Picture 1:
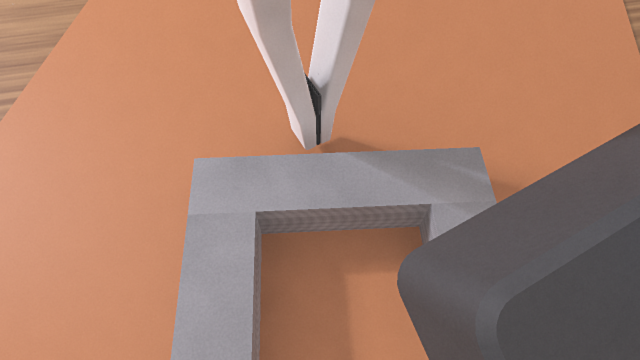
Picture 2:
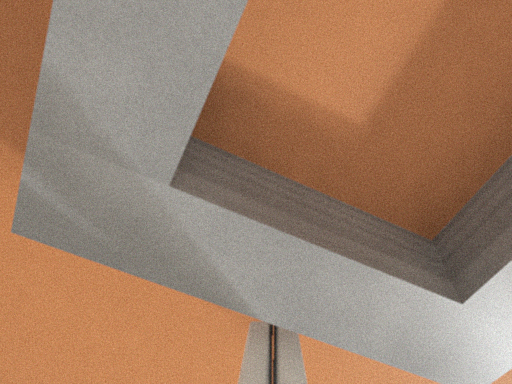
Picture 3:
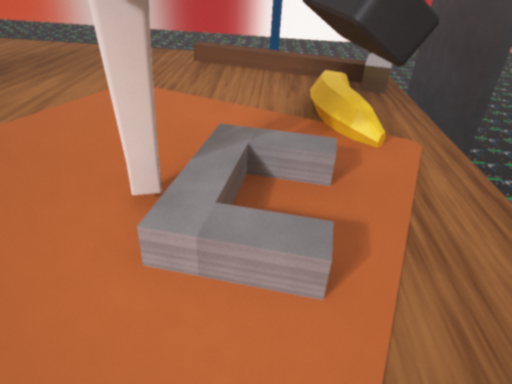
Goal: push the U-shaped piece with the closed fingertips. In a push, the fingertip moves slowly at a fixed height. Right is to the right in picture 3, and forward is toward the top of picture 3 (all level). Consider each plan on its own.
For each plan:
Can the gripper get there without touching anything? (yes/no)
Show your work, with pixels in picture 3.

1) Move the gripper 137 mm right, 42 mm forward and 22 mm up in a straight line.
Path of the gripper's tip: (146, 187) to (389, 129)
Height above the table: 8 mm to 30 mm
After 12 mm, a finger hits the U-shaped piece at (183, 168).
Answer: no

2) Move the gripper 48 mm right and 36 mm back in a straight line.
Path of the gripper's tip: (146, 187) to (233, 234)
Height above the table: 8 mm to 8 mm
After 12 mm, a finger hits the U-shaped piece at (175, 179).
Answer: no
